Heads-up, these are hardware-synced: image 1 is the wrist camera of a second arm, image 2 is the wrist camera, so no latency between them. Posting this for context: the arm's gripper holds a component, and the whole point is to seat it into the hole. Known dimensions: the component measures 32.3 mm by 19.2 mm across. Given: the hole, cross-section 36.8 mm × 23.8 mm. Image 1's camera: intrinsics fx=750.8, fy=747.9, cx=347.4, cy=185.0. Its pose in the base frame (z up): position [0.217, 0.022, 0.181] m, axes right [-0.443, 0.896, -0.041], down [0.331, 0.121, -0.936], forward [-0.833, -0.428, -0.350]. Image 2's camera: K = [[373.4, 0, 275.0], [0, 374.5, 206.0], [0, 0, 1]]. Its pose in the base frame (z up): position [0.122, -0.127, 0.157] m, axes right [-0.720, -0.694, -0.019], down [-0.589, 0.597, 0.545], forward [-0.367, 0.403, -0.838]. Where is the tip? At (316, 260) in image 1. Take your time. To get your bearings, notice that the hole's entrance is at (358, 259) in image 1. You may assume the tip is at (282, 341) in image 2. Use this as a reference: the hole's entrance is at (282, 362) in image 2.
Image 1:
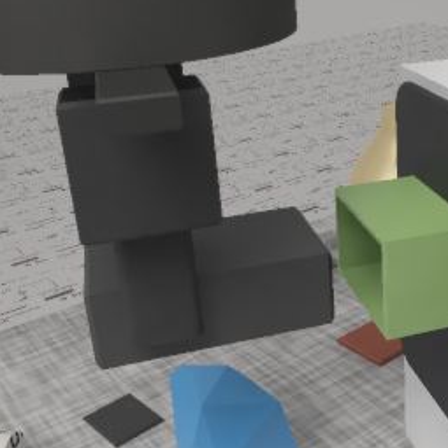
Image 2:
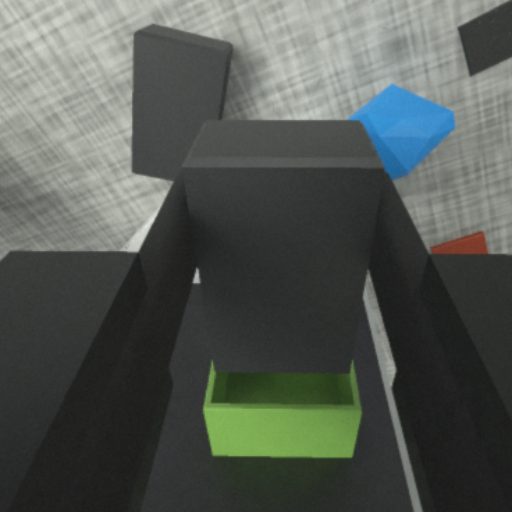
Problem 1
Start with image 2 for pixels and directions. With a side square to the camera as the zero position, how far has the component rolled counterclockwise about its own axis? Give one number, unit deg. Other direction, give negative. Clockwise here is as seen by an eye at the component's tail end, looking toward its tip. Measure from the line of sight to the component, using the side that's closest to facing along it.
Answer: 0
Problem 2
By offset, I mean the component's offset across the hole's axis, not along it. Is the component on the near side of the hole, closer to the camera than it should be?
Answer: Yes
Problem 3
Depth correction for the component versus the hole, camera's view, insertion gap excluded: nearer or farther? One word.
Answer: farther
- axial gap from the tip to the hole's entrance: 12 mm
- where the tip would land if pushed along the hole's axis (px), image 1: (358, 253)
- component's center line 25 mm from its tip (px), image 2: (282, 270)
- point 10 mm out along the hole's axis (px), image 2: (282, 339)
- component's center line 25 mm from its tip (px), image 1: (221, 277)
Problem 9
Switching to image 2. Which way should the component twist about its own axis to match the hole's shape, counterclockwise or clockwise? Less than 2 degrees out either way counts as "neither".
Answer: neither
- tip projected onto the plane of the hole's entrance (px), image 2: (282, 368)
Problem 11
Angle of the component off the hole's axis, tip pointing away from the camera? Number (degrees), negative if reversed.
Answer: 0
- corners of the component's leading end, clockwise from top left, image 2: (228, 315), (335, 316), (343, 372), (220, 370)
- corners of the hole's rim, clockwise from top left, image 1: (335, 194), (381, 245), (383, 331), (339, 269)
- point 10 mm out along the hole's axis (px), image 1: (322, 265)
